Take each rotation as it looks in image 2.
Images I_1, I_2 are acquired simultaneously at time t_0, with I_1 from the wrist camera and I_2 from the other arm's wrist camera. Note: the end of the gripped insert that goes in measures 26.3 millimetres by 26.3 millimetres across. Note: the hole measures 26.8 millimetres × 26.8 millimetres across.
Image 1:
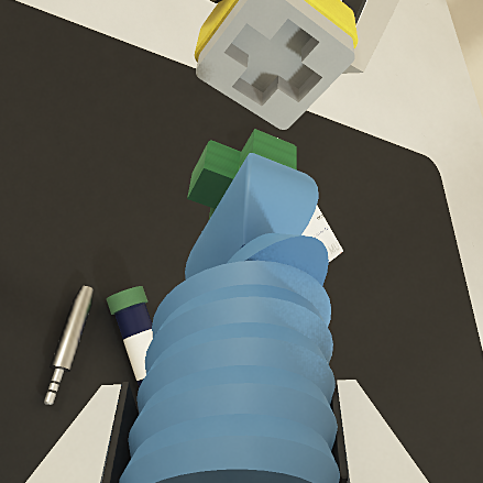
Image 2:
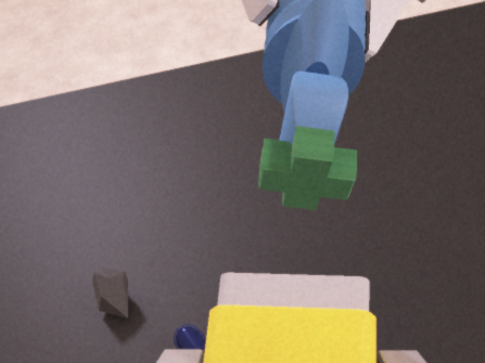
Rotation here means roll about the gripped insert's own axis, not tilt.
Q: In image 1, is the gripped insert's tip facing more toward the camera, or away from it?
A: away
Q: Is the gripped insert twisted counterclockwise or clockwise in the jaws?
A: counterclockwise
